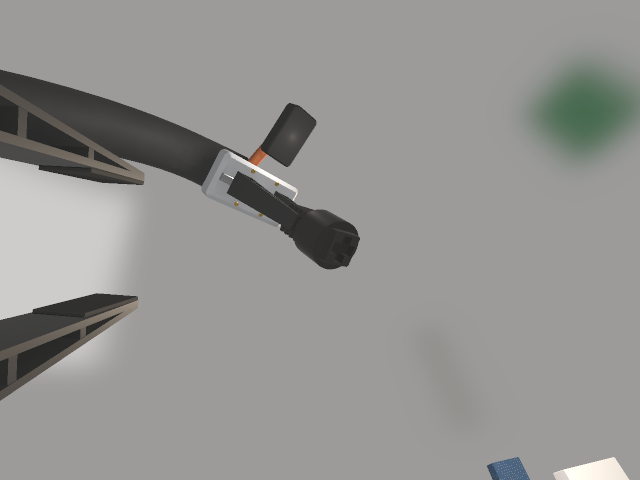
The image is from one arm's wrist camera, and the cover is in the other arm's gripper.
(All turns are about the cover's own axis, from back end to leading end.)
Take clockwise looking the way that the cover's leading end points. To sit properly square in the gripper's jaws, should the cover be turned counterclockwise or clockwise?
Counterclockwise
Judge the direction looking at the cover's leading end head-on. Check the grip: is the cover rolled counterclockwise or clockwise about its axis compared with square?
Counterclockwise
